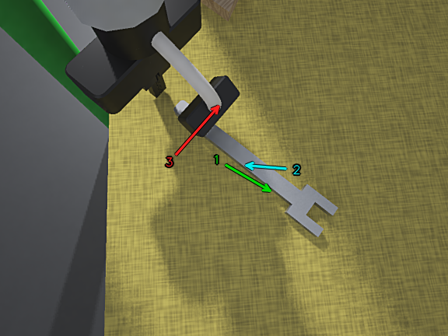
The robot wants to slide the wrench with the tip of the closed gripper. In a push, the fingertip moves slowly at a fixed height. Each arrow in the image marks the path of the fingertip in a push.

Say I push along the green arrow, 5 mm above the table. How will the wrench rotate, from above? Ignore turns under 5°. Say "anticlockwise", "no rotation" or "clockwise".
no rotation
